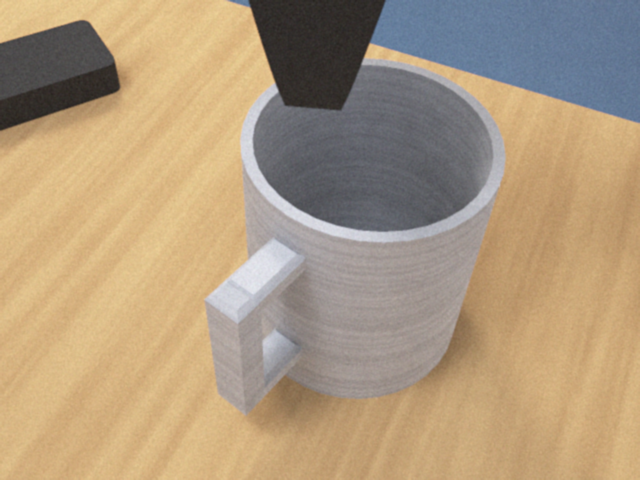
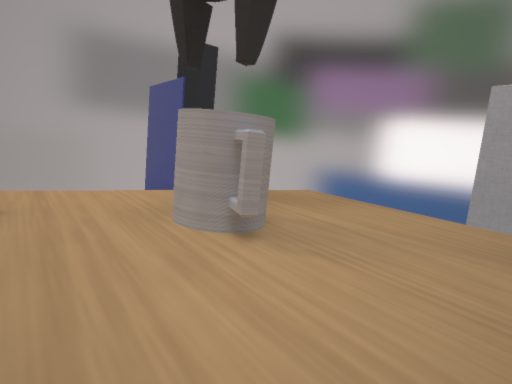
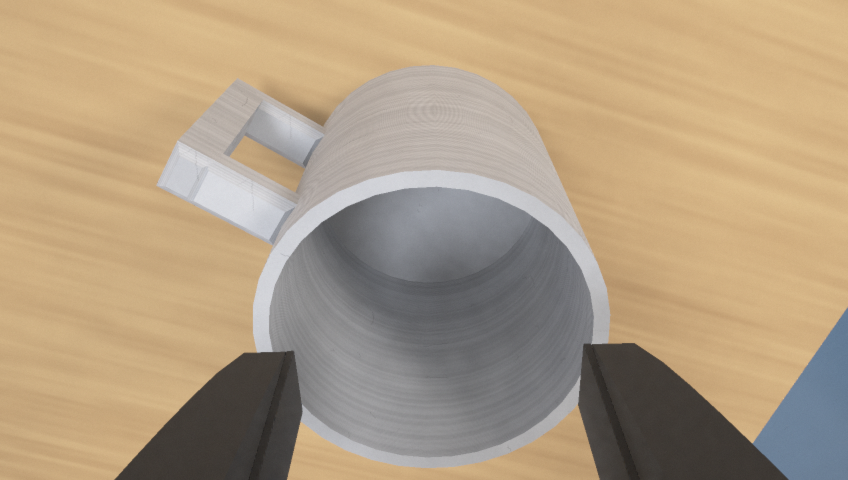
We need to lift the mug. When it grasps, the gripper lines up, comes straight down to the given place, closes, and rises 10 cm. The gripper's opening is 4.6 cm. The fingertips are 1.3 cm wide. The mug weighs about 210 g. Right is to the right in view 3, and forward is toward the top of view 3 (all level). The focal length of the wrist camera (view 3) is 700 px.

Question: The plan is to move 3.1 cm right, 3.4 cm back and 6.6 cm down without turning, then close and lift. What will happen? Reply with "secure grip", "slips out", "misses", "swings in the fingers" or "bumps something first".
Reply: secure grip

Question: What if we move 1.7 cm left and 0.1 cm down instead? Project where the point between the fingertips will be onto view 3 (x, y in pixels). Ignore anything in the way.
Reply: (334, 373)

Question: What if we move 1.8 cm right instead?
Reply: (550, 378)

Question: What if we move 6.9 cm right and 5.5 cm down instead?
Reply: (728, 229)
